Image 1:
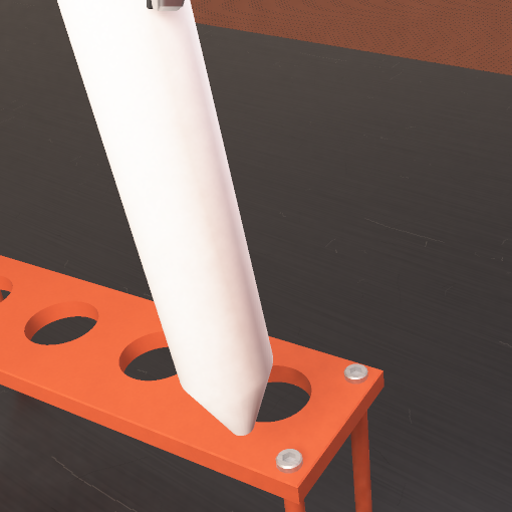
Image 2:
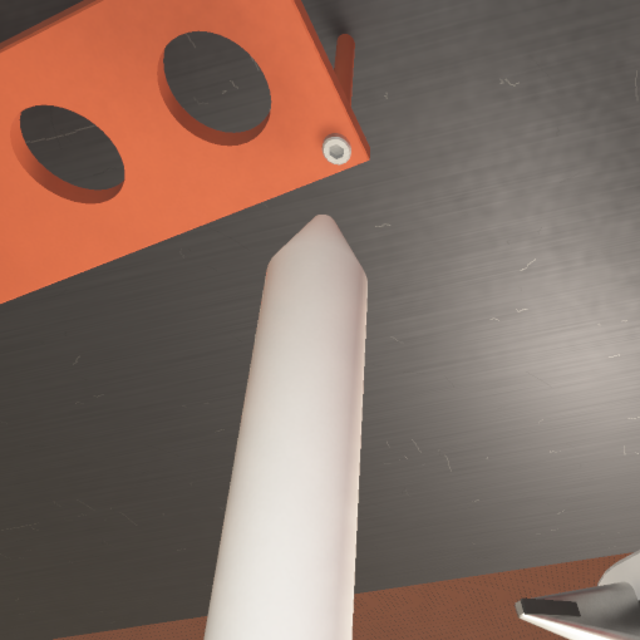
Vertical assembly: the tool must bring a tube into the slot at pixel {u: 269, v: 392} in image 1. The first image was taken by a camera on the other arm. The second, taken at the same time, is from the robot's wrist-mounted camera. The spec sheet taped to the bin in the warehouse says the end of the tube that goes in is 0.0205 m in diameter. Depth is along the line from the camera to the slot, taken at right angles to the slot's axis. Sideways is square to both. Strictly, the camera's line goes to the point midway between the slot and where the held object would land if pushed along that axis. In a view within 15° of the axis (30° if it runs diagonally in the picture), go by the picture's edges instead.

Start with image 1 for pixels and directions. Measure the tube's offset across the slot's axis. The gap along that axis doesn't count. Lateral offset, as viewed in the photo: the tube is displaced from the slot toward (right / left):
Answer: Left
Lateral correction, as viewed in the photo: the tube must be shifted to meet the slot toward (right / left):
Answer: Right
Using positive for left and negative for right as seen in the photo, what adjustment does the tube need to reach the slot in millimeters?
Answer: -8 mm
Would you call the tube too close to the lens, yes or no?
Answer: Yes
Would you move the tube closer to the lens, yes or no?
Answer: No
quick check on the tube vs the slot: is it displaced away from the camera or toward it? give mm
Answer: toward the camera, 28 mm
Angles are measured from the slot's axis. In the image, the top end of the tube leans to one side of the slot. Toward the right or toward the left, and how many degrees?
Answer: Toward the left, 5°
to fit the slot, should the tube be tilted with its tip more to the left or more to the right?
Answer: left
